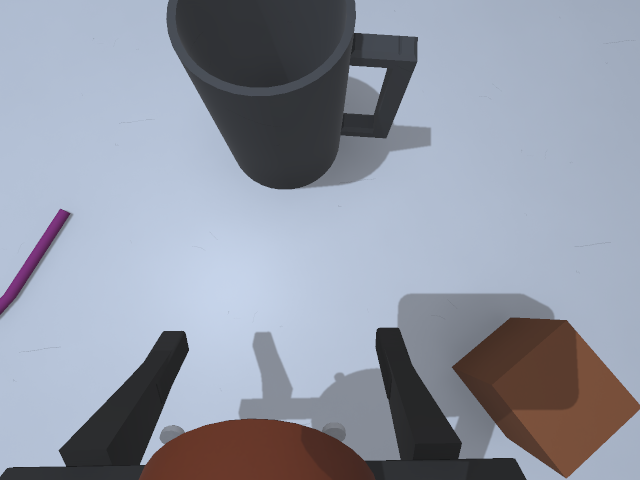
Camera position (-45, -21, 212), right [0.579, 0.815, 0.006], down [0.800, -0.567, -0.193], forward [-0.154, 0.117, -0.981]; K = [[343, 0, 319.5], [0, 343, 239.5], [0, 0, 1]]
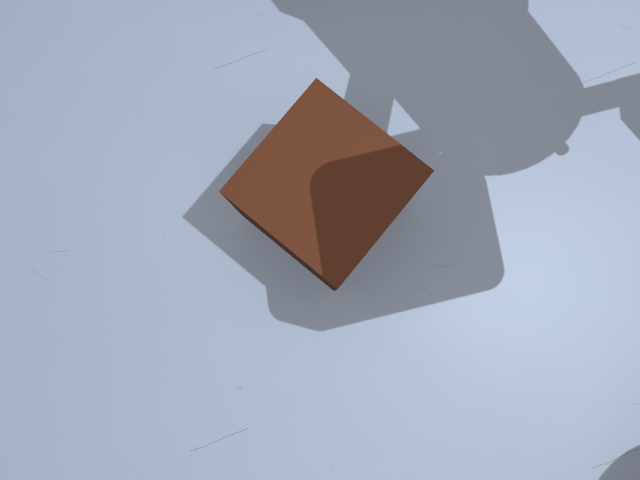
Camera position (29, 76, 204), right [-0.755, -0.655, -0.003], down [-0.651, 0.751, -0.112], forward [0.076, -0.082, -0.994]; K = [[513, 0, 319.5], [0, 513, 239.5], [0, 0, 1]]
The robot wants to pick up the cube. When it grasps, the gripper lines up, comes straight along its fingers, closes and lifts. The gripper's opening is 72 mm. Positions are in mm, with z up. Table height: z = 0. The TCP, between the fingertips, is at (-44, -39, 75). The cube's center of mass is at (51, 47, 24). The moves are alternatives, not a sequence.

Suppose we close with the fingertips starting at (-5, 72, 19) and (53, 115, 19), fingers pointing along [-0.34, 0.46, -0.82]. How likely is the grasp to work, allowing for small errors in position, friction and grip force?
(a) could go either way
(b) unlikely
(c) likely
b

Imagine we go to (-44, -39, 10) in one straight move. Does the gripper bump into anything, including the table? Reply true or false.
false

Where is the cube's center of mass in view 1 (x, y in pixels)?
(533, 384)

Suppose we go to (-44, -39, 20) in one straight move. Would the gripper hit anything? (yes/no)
no

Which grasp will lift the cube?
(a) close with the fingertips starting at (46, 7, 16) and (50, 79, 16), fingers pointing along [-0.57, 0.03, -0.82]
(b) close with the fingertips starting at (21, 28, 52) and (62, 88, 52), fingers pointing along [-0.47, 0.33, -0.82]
(a)

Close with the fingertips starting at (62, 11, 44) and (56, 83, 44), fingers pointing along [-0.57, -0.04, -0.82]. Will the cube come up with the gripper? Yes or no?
Yes

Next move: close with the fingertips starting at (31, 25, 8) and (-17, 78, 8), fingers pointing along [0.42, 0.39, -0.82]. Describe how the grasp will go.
A finger hits the cube on the way in.

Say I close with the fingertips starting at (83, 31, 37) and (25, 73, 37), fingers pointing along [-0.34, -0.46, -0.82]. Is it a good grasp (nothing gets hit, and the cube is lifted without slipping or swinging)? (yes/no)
yes

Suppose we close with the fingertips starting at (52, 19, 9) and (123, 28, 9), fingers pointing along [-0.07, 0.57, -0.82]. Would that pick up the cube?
No.

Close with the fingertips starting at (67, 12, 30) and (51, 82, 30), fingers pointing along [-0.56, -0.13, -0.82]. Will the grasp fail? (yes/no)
no
